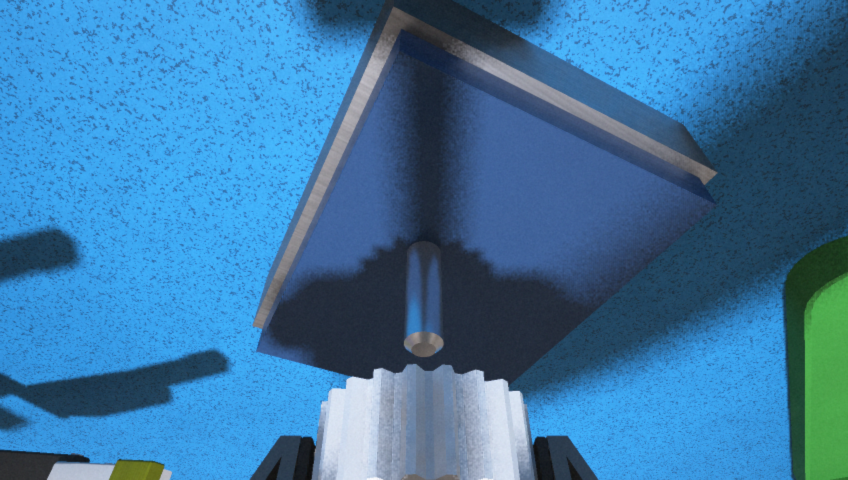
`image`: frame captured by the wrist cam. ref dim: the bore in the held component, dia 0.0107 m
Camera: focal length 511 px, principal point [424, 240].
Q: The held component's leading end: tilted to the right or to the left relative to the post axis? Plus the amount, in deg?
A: 0 degrees
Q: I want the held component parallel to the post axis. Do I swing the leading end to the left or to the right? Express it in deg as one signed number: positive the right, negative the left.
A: 0
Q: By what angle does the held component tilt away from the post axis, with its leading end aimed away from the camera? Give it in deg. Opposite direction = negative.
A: -4
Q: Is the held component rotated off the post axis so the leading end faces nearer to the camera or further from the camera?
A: Nearer
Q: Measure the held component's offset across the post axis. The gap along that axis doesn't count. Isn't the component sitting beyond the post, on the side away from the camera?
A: No
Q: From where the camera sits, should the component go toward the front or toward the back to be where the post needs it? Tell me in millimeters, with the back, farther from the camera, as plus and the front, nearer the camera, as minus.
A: +0.7 mm
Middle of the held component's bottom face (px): [423, 414]
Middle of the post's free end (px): [423, 349]
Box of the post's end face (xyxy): [411, 342, 436, 357]
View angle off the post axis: 55 degrees
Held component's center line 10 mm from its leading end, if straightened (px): [423, 464]
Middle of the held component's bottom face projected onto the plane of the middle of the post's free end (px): [424, 348]
